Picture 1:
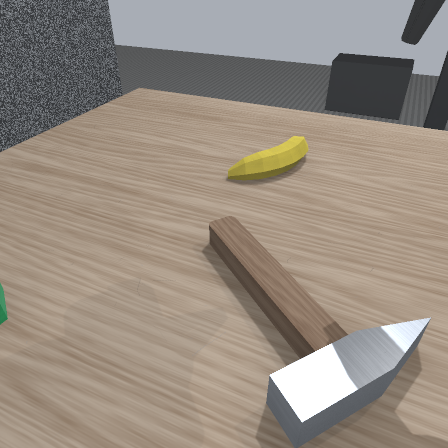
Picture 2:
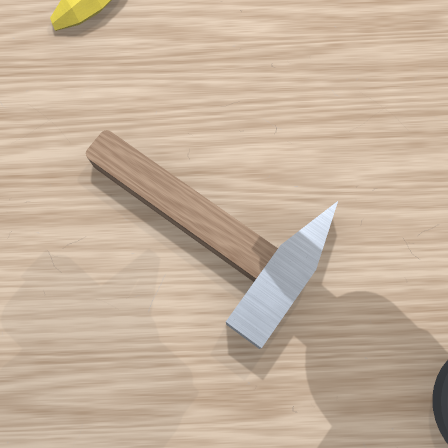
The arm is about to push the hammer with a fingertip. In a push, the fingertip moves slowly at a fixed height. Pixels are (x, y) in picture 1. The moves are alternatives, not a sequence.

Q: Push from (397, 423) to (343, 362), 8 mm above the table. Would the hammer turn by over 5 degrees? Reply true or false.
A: true

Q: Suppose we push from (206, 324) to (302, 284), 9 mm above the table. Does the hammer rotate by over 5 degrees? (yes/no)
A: yes

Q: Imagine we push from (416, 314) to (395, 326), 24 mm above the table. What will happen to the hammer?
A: It slides along with almost no turn.

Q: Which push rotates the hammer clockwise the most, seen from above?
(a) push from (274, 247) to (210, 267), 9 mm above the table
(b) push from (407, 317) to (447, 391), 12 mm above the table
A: (b)
